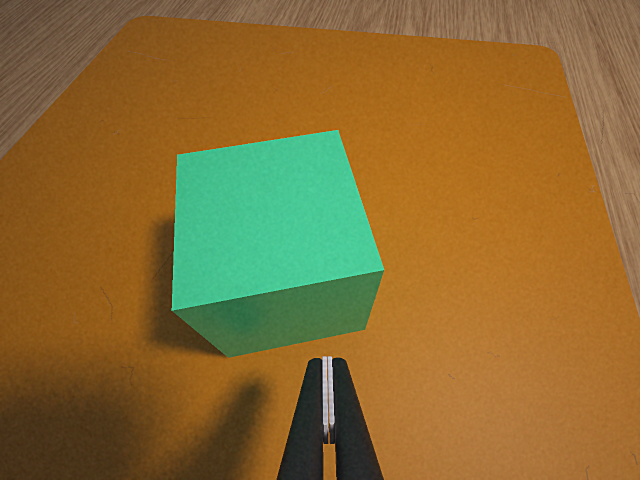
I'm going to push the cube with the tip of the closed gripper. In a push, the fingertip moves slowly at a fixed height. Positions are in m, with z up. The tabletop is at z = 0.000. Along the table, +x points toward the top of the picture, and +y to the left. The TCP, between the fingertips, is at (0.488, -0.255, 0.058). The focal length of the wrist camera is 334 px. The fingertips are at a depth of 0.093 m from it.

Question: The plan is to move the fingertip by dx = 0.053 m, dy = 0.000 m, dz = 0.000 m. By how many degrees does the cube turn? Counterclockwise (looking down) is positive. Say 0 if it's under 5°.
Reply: 26

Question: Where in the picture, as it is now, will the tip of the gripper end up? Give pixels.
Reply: (326, 210)

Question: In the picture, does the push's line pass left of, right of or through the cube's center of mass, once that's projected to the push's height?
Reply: Right of it
